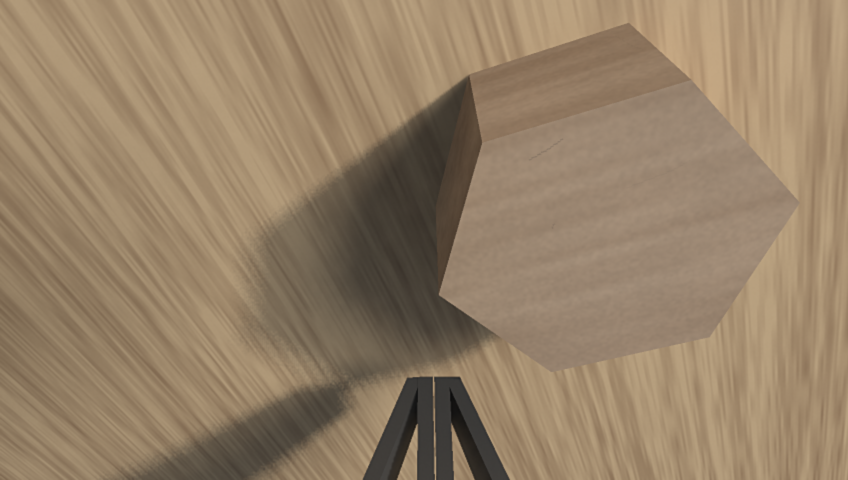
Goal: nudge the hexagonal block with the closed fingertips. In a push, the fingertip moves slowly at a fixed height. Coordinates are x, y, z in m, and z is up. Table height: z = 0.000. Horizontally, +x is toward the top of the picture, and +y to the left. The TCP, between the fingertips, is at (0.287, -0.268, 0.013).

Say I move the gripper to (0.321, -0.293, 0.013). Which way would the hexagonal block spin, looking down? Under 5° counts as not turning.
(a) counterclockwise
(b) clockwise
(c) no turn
a

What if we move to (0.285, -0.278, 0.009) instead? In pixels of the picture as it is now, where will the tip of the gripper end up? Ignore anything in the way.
(496, 380)
